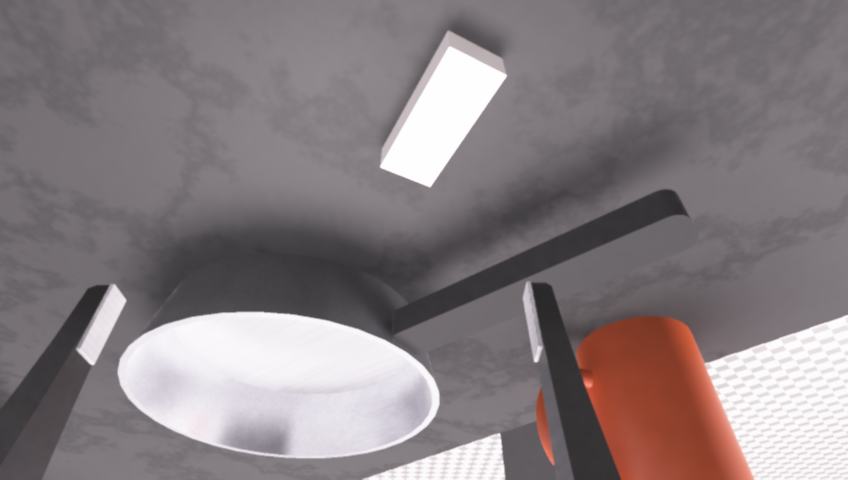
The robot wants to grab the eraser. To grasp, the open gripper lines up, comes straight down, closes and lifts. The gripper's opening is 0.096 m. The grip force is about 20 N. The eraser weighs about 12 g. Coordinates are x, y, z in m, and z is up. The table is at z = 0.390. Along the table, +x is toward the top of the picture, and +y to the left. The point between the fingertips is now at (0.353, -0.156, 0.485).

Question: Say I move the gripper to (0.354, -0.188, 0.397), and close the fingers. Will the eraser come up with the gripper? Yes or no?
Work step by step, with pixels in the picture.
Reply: Open fingertips: (311, 93) and (580, 91)
Their height above the table: 0.007 m
Way in: clear.
The fingers overlap it by 0.005 m from their tips.
Width at the pads: 0.026 m
Once gripped, the pads press on it about 20° from head-on.
Weight: about 12 g
Center of mass: (438, 115), 0.012 m horizontally from the middle of where it's gripped
The pads can hold that.
Answer: Yes

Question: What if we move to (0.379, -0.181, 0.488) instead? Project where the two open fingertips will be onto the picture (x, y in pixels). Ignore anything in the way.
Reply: (186, 223) and (675, 221)

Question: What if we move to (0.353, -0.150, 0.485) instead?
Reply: (98, 291) and (501, 289)
